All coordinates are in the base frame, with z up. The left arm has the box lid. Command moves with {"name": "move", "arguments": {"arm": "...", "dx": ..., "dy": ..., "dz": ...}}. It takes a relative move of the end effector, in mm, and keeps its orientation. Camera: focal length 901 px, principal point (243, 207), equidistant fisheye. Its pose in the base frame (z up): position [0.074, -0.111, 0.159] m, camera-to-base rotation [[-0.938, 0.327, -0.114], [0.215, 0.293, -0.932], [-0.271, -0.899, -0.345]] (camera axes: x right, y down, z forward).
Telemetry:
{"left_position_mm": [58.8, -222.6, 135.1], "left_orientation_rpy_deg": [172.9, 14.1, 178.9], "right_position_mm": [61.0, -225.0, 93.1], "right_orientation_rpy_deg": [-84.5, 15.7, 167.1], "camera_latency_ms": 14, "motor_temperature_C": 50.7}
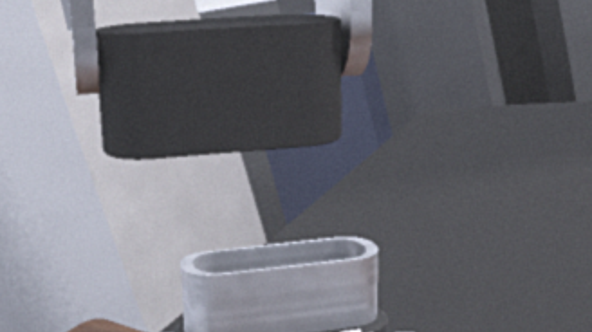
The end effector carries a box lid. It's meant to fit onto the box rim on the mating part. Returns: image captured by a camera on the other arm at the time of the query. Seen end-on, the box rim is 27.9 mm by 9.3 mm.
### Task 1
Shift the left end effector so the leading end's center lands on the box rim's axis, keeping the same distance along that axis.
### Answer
{"name": "move", "arguments": {"arm": "left", "dx": -7.7, "dy": -2.9, "dz": -2.0}}
